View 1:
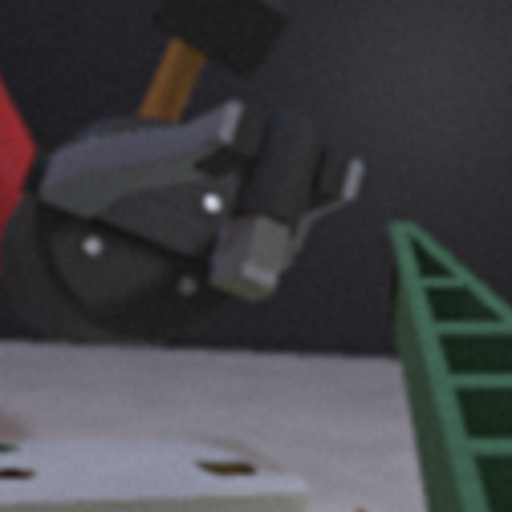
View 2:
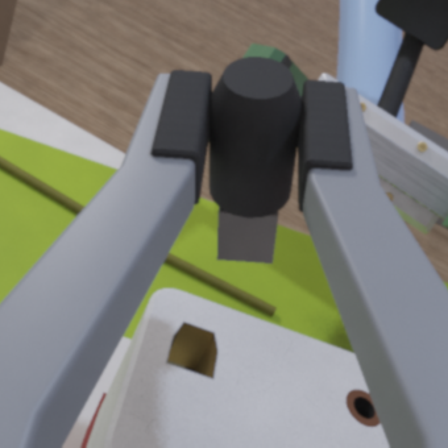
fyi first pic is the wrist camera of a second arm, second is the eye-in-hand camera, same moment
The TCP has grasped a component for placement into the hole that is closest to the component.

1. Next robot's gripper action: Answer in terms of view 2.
Swing the component's tail end 14.6 degrees right and 17.1 degrees away from the camera, pivoting on its bottom. Twist it 5.0 degrees clockwise, as seen from its tail end. Move the component 1.7 mm right and 3.6 mm away from the camera. Then slide it straight in.
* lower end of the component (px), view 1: (244, 288)
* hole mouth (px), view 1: (228, 469)
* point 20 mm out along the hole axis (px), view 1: (233, 385)
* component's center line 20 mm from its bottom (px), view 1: (266, 213)
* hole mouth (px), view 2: (194, 348)
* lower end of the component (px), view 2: (246, 236)
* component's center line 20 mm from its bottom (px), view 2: (251, 176)
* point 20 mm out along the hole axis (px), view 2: (221, 298)
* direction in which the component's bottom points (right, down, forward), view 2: [-0.07, 0.74, 0.67]
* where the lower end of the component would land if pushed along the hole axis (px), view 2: (184, 354)
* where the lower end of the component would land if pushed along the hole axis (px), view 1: (234, 465)
